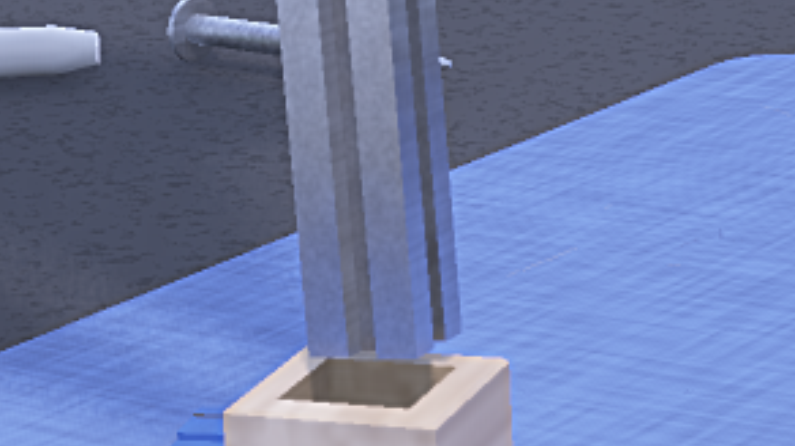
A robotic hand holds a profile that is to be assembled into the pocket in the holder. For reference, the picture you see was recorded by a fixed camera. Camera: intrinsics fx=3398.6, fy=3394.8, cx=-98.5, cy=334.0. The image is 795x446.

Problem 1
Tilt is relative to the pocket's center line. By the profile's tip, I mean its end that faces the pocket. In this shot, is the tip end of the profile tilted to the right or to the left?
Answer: It's tilted to the right.
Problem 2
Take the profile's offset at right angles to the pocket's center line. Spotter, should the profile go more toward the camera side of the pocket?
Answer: Yes
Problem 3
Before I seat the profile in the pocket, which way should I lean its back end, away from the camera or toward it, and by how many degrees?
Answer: Toward the camera, by 4.9 degrees.
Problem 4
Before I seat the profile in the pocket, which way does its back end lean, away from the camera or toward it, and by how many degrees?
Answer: Away from the camera, by 4.9 degrees.
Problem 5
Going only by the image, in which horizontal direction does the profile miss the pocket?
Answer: Rightward
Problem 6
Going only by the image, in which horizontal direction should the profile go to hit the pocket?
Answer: Leftward
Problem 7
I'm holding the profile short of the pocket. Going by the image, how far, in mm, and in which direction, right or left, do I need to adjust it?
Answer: 1.7 mm, left
